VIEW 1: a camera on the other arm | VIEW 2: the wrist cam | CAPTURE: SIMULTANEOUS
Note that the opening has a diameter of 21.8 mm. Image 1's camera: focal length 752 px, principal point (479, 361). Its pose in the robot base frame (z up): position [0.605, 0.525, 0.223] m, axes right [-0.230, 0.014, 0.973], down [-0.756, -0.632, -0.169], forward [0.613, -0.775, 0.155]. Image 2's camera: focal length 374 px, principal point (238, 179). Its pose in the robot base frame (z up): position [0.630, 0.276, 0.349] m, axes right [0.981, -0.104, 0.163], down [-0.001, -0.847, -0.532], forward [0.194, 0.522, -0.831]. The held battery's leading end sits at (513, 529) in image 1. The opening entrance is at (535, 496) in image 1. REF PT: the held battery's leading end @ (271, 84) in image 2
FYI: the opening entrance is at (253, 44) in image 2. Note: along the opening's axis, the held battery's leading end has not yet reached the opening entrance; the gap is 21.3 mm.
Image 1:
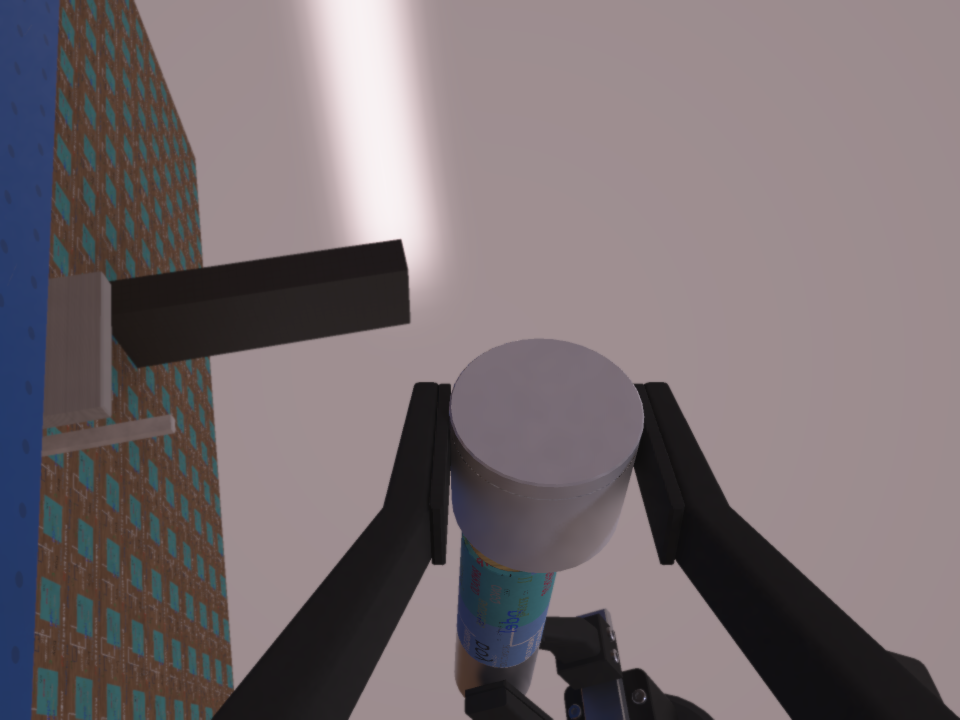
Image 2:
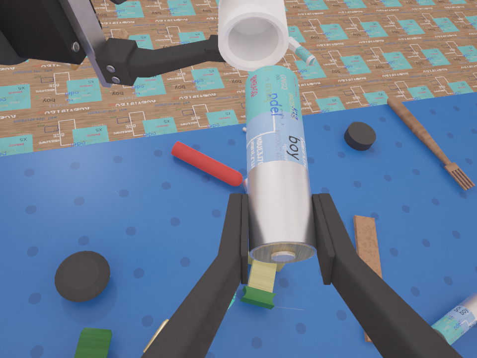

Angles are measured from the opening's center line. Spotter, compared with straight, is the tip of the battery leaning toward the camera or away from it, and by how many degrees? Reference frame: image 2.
Toward the camera, 1.9°

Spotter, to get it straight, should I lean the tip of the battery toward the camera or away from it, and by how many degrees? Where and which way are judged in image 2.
Away from the camera, 1.9°

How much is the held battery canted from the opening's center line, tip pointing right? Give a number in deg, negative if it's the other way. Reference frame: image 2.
+1.0

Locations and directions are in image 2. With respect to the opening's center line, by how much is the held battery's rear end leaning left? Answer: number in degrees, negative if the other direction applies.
+1.0

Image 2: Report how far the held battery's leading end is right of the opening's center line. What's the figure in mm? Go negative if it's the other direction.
+6.1

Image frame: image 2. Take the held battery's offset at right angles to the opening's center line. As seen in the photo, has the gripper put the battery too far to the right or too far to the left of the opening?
It has put it too far to the right.

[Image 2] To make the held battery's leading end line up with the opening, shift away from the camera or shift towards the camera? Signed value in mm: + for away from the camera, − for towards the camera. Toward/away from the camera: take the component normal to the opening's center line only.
-3.2
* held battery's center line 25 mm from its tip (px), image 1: (504, 589)
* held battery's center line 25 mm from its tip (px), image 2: (274, 135)
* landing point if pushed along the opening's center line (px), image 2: (268, 48)
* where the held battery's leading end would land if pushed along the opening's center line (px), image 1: (518, 467)

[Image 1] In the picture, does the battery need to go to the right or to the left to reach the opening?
It needs to go to the right.
